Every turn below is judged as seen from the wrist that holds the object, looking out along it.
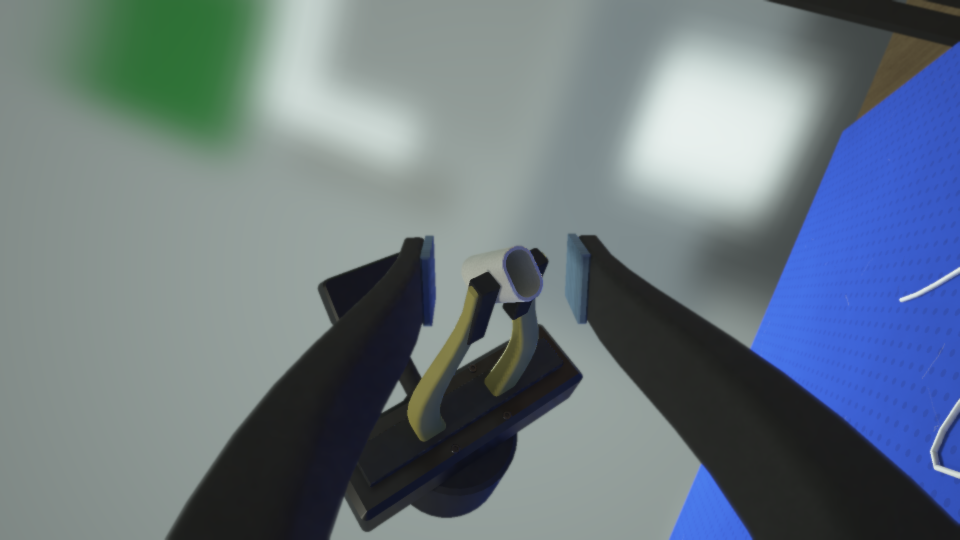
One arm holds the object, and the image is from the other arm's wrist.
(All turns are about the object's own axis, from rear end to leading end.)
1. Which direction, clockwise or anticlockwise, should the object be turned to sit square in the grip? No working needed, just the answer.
Anticlockwise
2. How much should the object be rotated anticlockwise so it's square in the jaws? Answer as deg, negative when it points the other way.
2
